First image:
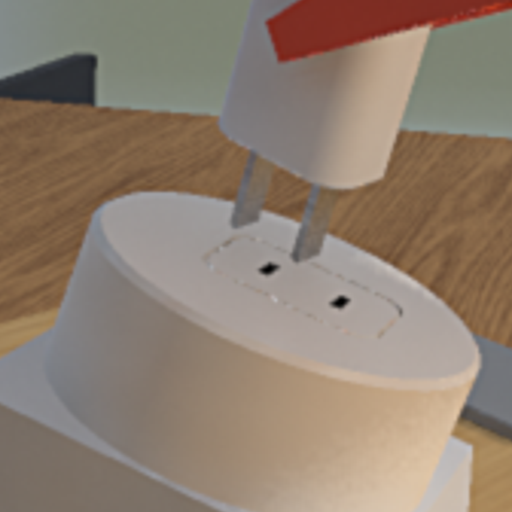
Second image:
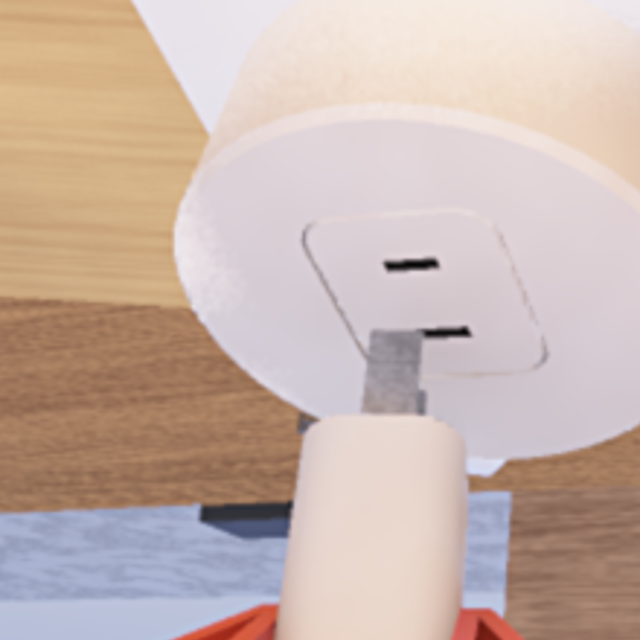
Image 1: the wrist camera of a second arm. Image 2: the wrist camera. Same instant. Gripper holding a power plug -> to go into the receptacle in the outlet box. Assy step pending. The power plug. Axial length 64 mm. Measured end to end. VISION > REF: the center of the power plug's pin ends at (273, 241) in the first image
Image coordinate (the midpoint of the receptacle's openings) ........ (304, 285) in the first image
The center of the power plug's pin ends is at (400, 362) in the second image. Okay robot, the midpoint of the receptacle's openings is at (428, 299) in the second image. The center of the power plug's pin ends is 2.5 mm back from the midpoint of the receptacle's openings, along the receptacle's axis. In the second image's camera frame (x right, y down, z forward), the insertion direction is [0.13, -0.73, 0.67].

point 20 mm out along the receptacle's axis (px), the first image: (349, 171)
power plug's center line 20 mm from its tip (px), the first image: (306, 129)
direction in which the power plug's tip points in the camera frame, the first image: [-0.27, 0.86, 0.43]
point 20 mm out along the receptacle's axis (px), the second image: (393, 436)
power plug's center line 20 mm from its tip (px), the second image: (386, 502)
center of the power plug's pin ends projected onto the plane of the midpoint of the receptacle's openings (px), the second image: (404, 346)
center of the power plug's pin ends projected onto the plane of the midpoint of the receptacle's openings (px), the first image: (268, 255)
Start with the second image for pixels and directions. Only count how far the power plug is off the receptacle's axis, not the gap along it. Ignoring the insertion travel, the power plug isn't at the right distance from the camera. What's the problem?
It's too far from the camera.
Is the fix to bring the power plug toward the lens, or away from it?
Toward the lens, 10.4 mm.
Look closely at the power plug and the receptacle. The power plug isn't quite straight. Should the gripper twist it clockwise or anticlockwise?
anticlockwise
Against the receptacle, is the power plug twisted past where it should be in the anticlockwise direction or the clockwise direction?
clockwise
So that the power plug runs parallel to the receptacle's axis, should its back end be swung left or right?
left
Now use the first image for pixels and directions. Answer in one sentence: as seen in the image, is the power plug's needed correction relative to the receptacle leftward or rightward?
Its needed correction is rightward.
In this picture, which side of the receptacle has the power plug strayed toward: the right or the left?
It has strayed toward the left.
